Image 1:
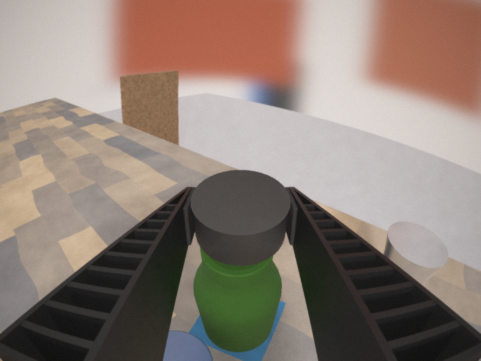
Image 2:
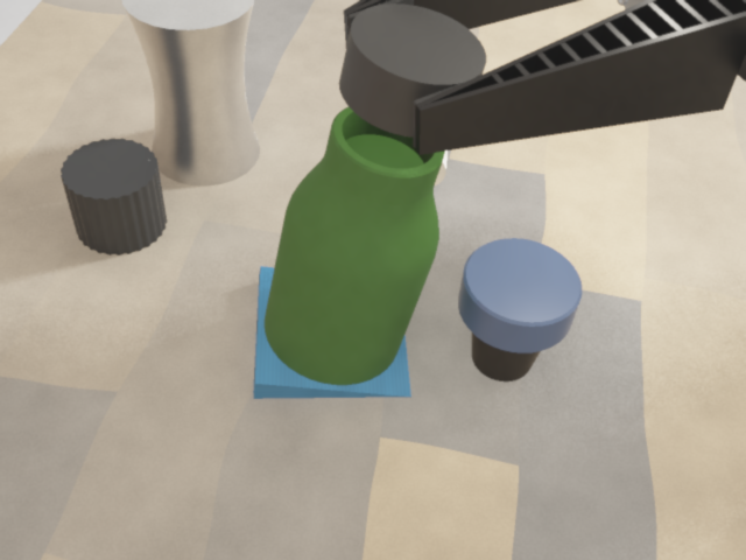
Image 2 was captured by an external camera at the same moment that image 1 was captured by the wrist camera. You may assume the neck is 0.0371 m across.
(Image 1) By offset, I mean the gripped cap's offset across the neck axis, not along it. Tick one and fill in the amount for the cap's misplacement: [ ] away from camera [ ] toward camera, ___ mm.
Toward camera, 2.4 mm
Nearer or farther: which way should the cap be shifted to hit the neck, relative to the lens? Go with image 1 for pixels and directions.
Farther
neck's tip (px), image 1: (237, 245)
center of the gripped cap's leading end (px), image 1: (240, 229)
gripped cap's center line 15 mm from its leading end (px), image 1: (240, 204)
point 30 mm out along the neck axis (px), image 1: (236, 199)
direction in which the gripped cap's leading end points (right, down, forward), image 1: [0.00, 0.81, 0.59]
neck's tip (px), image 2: (389, 136)
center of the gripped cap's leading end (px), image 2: (404, 95)
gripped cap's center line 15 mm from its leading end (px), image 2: (416, 53)
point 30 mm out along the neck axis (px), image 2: (413, 55)
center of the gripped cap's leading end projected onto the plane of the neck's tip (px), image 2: (393, 132)
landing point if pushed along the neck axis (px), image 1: (240, 248)
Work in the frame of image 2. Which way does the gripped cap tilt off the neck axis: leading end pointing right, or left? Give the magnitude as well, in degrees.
0°
